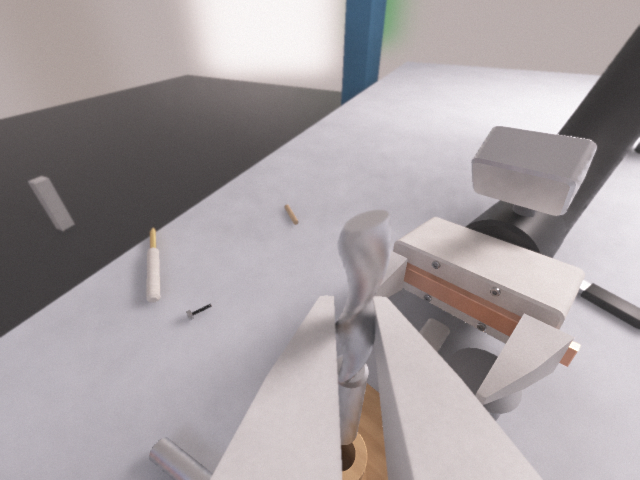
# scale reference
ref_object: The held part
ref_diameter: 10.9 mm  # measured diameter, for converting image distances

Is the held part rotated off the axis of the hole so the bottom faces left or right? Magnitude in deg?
0 degrees
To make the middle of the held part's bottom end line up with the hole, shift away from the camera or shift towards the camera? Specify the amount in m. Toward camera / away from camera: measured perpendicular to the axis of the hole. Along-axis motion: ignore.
away, 0.0011 m
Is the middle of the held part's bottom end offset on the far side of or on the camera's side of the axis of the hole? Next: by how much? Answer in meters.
camera's side, 0.0011 m
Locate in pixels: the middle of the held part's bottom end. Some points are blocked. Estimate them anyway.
x=342, y=429
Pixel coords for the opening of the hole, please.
x=339, y=452
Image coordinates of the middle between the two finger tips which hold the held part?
x=352, y=301
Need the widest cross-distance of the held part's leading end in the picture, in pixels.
26 px
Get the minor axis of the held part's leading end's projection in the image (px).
23 px
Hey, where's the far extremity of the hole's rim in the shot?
x=341, y=434
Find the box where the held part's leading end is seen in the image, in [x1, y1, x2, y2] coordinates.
[331, 417, 354, 442]
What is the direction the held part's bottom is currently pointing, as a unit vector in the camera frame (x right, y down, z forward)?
[0.00, 0.79, 0.61]
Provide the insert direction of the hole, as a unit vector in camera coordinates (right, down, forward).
[-0.01, 0.79, 0.61]
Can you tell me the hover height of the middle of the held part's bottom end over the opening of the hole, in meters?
0.0253 m
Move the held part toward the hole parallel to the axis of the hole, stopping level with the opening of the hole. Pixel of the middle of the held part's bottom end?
x=339, y=455
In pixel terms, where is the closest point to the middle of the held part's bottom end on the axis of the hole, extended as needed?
x=342, y=426
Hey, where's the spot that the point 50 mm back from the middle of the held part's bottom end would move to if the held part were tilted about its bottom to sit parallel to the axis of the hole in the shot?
x=352, y=352
